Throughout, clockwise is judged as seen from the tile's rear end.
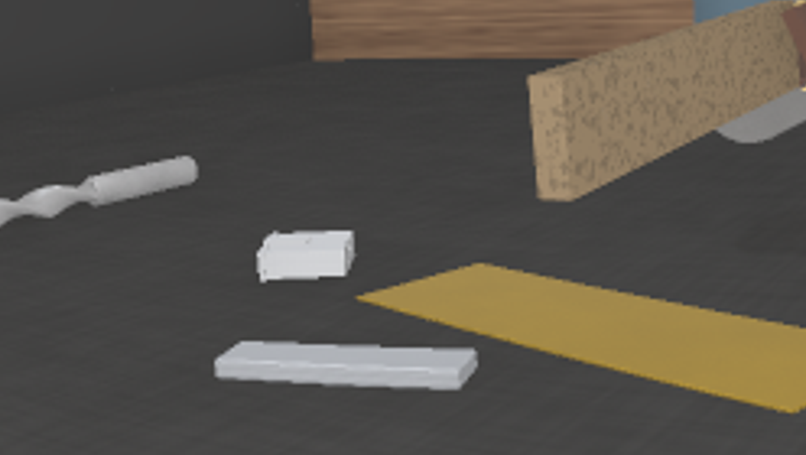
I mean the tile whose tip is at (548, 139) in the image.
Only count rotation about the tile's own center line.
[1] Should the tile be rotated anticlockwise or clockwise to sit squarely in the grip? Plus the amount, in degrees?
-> 26° clockwise

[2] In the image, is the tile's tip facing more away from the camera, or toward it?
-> Toward

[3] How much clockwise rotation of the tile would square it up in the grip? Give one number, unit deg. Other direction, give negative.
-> +26
